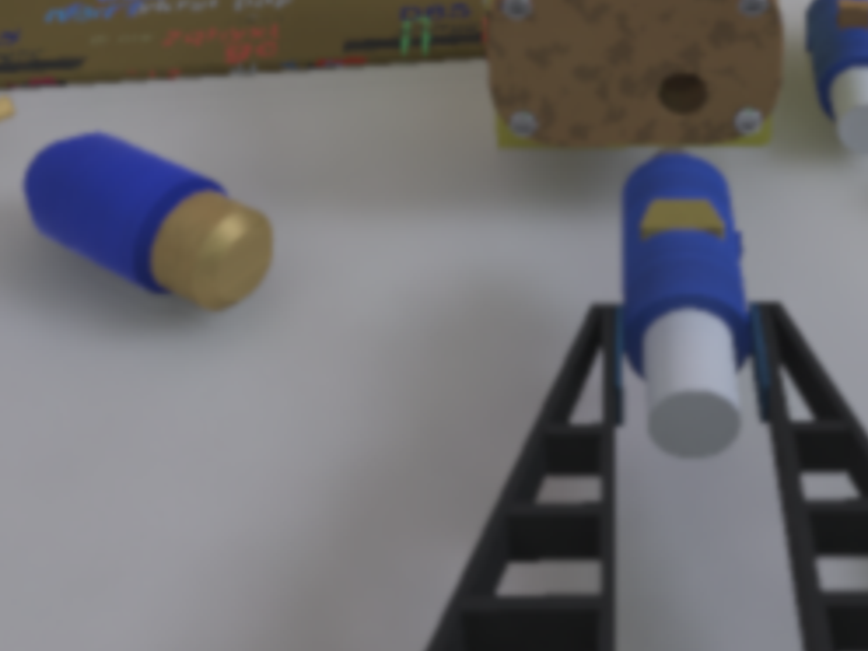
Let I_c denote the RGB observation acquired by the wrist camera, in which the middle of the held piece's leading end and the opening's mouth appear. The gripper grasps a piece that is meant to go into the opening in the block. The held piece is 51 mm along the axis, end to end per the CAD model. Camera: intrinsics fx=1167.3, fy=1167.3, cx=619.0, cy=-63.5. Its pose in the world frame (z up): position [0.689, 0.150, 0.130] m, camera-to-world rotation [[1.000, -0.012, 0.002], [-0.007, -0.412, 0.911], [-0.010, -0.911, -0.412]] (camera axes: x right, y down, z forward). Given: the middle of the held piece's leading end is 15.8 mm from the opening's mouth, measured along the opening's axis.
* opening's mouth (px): (683, 95)
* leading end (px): (672, 167)
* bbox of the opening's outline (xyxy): [658, 74, 708, 116]
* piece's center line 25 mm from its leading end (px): (681, 275)
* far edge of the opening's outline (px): (685, 116)
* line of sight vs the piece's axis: 35.6°
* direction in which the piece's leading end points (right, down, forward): [-0.01, -0.41, 0.91]
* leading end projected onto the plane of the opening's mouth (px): (668, 111)

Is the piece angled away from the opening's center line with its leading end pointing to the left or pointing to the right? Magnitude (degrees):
0.0°

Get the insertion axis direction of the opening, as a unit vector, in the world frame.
[0.00, 1.00, 0.00]

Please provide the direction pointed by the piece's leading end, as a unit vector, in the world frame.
[0.00, 1.00, 0.00]

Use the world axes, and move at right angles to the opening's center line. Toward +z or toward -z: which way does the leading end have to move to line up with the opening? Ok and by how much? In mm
3.1 mm +z

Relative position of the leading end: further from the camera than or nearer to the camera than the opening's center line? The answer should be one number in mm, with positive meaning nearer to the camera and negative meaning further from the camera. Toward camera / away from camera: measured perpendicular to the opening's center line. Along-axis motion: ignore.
-2.9

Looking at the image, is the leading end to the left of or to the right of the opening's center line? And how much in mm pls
2.7 mm left

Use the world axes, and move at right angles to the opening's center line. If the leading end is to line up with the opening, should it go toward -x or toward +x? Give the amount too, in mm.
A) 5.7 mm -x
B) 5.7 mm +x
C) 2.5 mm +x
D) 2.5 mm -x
C
